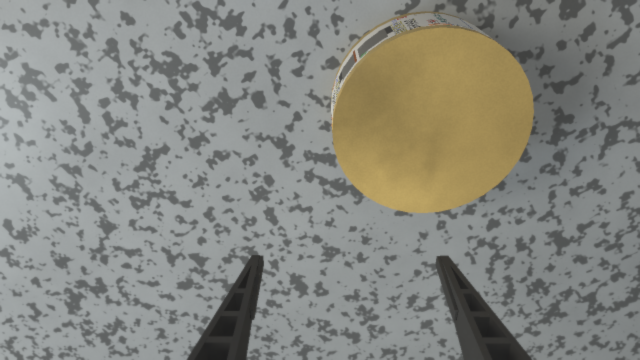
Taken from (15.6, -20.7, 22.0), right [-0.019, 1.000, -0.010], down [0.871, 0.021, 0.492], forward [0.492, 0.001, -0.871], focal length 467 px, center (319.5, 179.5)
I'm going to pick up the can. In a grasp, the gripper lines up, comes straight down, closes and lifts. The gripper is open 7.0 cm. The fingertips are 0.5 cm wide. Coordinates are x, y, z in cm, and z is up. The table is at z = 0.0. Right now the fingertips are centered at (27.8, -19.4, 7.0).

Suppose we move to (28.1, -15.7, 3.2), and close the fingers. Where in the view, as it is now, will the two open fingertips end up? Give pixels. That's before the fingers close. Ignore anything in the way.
(349, 217) and (495, 217)

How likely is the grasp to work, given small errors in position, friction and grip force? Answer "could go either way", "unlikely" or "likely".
unlikely

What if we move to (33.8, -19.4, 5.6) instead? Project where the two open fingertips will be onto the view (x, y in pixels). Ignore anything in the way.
(271, 336) and (412, 337)

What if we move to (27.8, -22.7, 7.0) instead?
(183, 258) and (355, 258)

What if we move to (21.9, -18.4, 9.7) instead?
(280, 163) and (518, 163)
